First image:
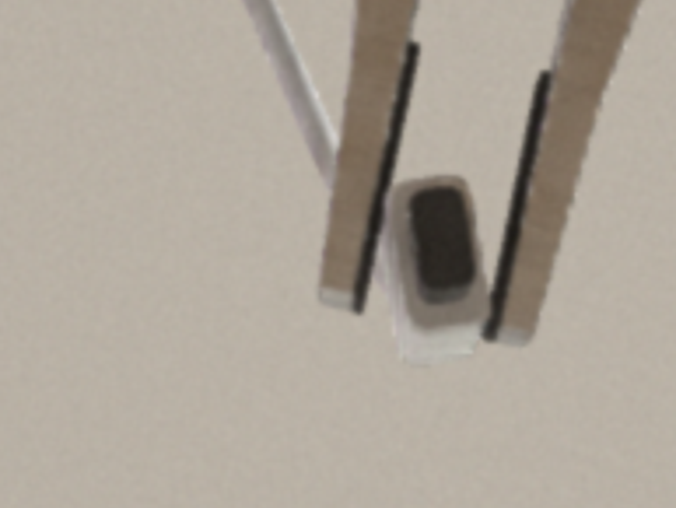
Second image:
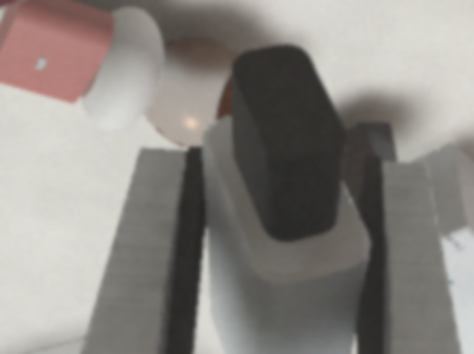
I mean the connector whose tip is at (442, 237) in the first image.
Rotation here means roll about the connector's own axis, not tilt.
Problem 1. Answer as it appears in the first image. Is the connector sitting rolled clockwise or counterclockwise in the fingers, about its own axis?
counterclockwise
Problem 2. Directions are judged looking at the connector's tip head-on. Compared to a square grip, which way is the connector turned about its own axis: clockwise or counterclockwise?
counterclockwise
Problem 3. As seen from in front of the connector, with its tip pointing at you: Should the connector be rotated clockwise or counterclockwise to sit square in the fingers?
clockwise
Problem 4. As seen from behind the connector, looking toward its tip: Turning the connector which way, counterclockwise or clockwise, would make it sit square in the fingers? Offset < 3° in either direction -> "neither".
counterclockwise
